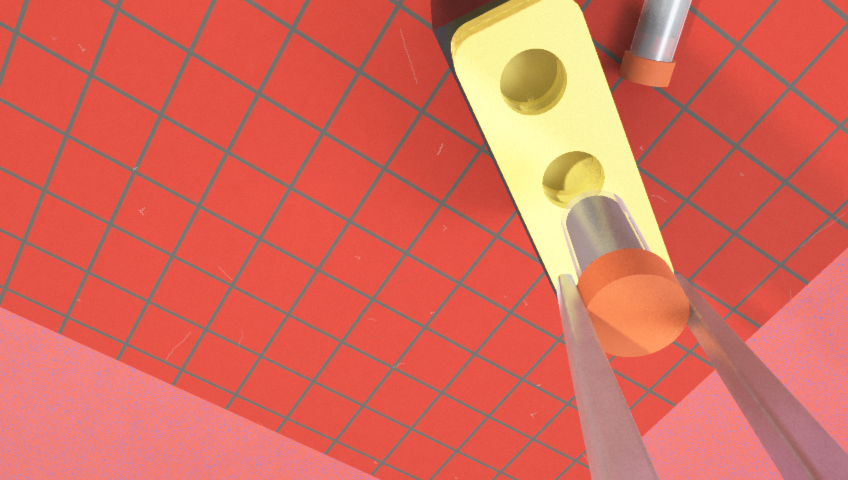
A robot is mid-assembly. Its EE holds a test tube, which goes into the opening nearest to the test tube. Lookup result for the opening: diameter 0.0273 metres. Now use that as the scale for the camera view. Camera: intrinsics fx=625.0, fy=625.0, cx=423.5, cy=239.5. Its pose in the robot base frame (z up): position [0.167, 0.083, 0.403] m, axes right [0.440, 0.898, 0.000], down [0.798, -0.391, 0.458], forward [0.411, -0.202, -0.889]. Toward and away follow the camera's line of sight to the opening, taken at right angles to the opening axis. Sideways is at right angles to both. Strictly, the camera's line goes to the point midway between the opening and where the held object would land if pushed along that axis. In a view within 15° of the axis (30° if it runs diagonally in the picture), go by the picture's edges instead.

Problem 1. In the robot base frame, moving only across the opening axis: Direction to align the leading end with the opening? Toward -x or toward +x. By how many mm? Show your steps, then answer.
Move to the right ≈ 0.4 mm, along [-0.11, 0.99, 0.00]
Move further from the camera ≈ 0.1 mm, along [0.99, 0.11, 0.00]
x: 0.4 × -0.11 + 0.1 × 0.99 = 0.1 mm
So: 0.1 mm +x
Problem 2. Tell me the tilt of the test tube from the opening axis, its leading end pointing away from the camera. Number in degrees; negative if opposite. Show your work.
If it were straight, the test tube would be seen about 29° from end-on
It's seen about 31° from end-on
Its rear end leans 31 - 29 = 2° further from the camera, so its leading end points nearer to the camera
So: -2
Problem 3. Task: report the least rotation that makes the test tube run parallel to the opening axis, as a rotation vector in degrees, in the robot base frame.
[-3, -2, 0]
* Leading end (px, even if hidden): (593, 218)
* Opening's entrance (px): (573, 180)
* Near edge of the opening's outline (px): (559, 155)
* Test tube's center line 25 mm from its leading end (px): (608, 252)
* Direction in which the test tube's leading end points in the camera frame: [0.03, -0.50, 0.87]
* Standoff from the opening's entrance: 38.6 mm
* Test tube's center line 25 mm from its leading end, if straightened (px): (611, 249)
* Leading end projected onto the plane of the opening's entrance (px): (572, 181)
